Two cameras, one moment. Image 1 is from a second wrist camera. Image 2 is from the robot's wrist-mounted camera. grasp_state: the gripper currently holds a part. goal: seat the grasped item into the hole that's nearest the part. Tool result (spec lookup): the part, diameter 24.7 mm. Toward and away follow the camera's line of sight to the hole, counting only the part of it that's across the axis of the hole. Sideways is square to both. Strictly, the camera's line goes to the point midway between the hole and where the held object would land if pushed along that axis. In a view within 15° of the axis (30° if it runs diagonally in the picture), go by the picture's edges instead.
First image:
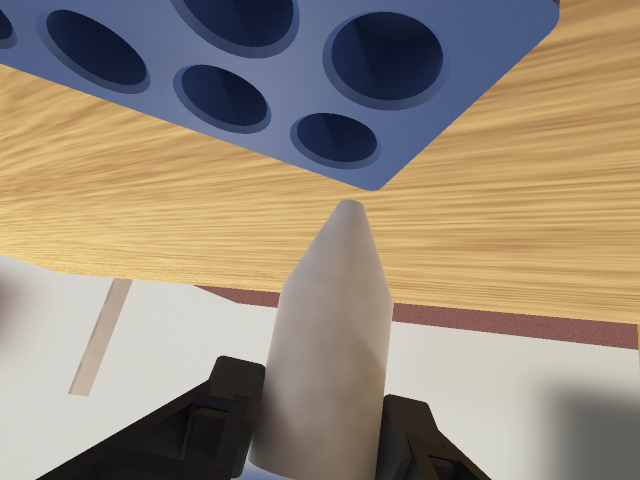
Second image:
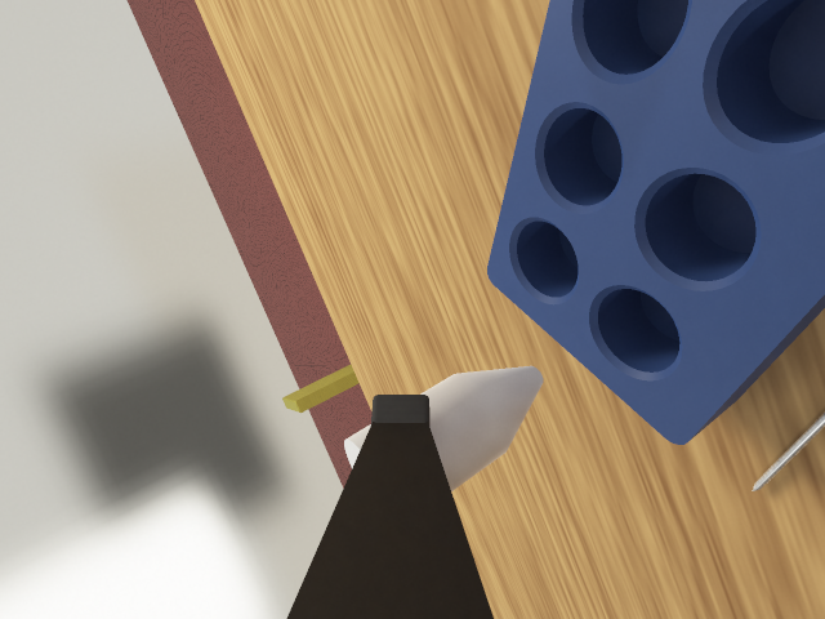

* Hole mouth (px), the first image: [384, 67]
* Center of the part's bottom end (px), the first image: [351, 205]
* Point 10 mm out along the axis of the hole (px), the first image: [377, 99]
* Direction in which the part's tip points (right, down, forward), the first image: [0.16, -0.93, 0.32]
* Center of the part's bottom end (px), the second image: [535, 375]
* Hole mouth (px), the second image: [631, 333]
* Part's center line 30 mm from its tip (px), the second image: [454, 429]
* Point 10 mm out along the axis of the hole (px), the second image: [611, 346]
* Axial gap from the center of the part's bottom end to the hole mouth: 37.5 mm
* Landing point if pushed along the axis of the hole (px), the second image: [618, 324]
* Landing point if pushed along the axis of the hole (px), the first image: [377, 81]
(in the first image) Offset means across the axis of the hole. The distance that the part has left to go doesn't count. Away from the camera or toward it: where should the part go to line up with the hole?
Toward it
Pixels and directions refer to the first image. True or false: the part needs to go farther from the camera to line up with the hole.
False
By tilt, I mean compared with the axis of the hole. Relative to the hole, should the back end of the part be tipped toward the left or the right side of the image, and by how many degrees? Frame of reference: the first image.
Toward the left side, 2.8 degrees
